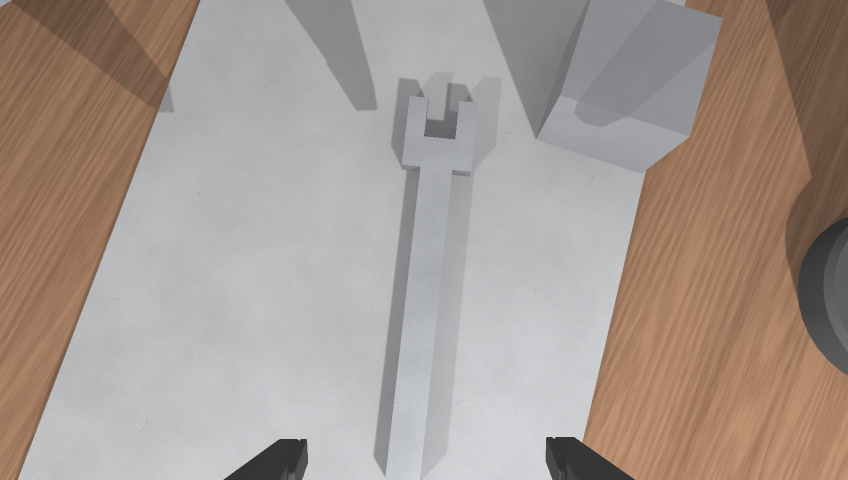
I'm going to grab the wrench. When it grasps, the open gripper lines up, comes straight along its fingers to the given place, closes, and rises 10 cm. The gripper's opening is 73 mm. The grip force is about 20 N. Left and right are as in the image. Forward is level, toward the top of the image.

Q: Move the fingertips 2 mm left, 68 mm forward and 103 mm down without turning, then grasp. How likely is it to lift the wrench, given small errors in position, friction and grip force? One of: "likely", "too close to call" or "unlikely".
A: likely

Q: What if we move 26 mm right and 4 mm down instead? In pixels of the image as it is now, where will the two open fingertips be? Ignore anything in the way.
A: [392, 448] and [625, 446]

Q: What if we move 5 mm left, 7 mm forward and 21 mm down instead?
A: [307, 417] and [519, 416]

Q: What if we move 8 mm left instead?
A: [283, 450] and [520, 448]

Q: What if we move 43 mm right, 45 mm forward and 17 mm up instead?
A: [449, 298] and [699, 296]

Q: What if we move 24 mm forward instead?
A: [310, 369] and [542, 367]

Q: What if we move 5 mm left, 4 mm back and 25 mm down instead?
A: [306, 448] and [516, 446]
